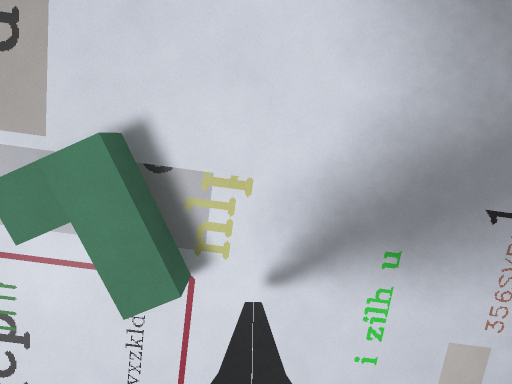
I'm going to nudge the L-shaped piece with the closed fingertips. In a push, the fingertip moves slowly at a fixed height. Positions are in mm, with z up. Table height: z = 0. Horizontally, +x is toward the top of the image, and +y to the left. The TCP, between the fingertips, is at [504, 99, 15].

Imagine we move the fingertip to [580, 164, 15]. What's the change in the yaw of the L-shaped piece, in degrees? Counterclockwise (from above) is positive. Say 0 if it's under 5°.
11
